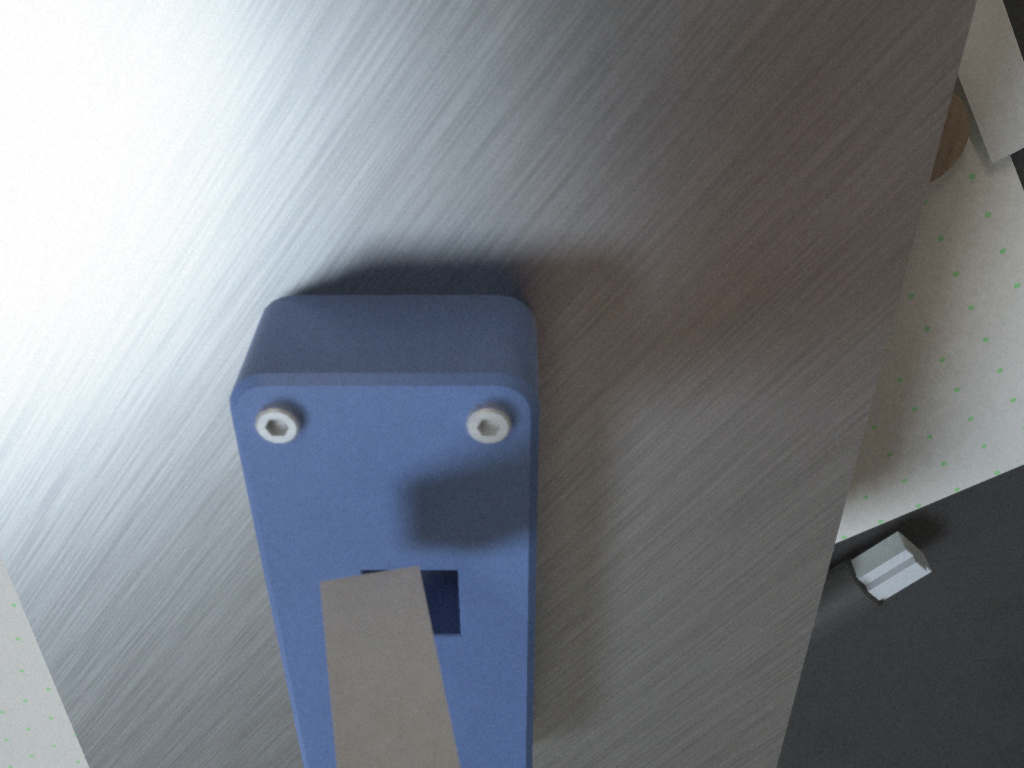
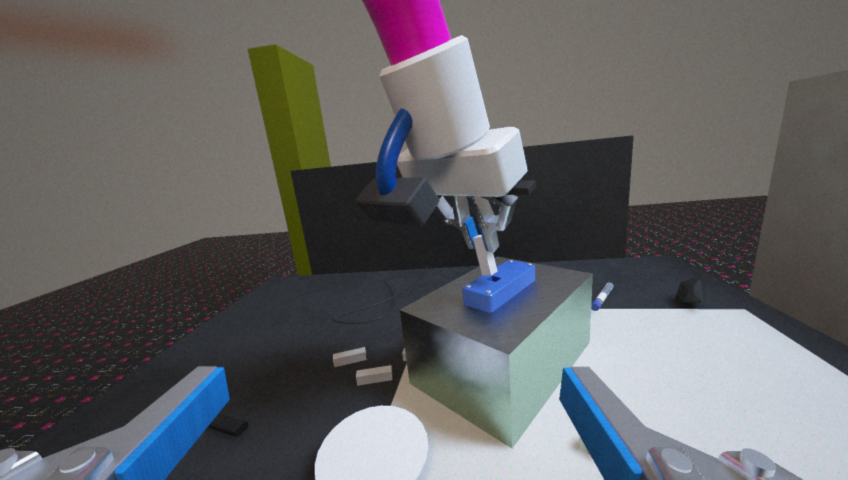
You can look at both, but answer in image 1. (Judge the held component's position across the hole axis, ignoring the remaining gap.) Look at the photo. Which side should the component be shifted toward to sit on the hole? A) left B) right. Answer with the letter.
B

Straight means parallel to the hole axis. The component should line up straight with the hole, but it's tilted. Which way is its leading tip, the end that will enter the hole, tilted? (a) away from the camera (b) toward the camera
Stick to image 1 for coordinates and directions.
a

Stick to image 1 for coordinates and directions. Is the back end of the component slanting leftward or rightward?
It slants rightward.

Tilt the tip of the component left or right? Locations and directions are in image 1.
Right

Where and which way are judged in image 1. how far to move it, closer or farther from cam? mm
farther, 10.3 mm

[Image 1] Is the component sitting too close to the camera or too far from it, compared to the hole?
Too close
